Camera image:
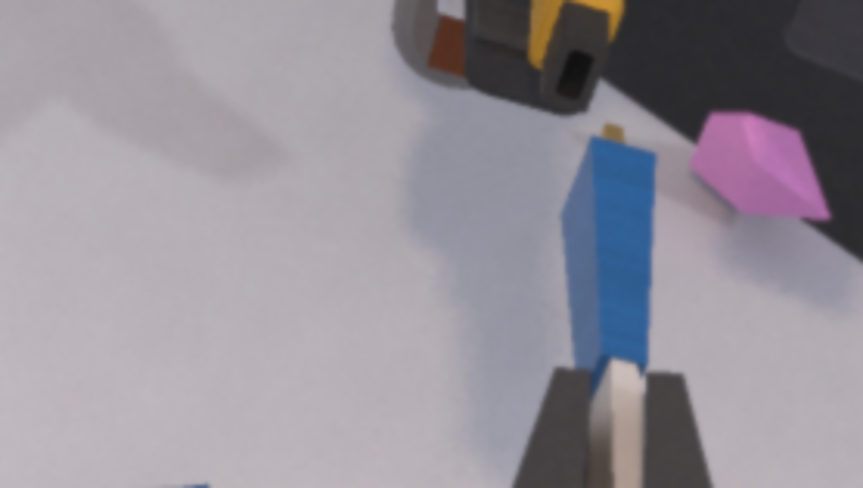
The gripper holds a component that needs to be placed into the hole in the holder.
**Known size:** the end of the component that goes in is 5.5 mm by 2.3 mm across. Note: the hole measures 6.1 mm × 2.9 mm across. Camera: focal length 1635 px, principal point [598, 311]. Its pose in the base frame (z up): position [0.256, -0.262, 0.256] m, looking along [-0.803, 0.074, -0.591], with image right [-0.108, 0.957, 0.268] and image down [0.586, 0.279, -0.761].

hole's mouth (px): [574, 75]
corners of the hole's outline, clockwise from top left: [570, 48], [595, 55], [578, 101], [553, 94]

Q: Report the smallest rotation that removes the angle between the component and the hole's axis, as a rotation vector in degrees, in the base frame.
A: [0, 0, 0]
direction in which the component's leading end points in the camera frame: [-0.01, -0.62, 0.78]
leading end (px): [606, 144]

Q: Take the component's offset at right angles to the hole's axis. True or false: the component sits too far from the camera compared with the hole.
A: True

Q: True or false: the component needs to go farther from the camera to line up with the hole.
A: False

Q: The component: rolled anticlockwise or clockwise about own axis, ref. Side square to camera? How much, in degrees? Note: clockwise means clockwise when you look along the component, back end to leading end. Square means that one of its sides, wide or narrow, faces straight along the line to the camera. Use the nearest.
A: 20° clockwise

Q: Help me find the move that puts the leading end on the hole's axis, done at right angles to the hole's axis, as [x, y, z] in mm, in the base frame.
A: [0.4, -3.7, 0.5]
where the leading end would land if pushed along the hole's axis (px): [606, 87]
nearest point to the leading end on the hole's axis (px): [573, 132]

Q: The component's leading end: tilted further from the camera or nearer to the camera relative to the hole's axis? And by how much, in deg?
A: 0°
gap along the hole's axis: 11.7 mm
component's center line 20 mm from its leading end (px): [609, 259]
